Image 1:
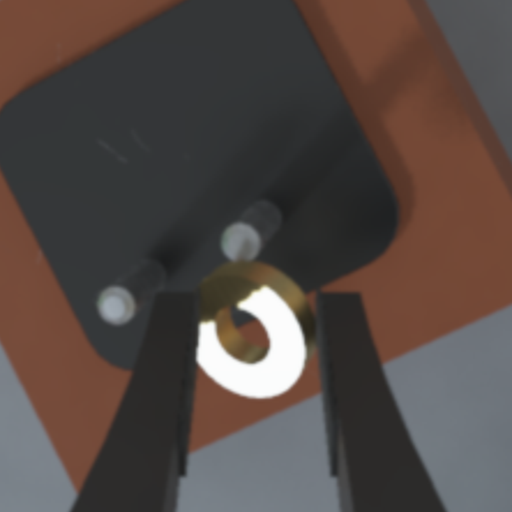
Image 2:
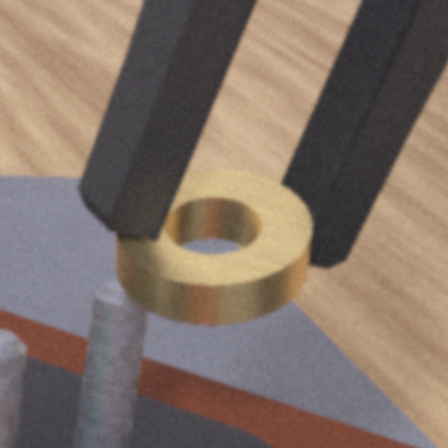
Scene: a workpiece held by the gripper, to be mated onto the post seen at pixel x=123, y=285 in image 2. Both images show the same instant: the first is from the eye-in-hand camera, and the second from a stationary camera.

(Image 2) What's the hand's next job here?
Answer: Tilt the workpiece's rear end 6 degrees right and 20 degrees to the far side, pivoting on its leading end. Shift the workpiece 0.0093 m left and 0.0065 m to the far side. Then push it straight on.
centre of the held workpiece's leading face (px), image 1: [258, 318]
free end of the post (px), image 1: [239, 244]
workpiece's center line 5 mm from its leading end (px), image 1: [244, 334]
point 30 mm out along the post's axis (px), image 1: [192, 294]
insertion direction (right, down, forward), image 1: [0.20, -0.07, 0.98]
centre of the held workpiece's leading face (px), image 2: [211, 267]
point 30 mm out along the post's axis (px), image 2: [161, 17]
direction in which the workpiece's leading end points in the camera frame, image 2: [0.10, 0.70, 0.71]
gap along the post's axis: 0.0054 m
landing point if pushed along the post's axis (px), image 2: [203, 314]
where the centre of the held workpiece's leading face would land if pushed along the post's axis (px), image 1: [265, 309]
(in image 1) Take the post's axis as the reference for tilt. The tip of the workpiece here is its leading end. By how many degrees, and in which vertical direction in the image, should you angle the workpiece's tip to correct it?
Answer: 13° down
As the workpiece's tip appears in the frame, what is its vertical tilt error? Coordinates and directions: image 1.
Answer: Tip tilted up
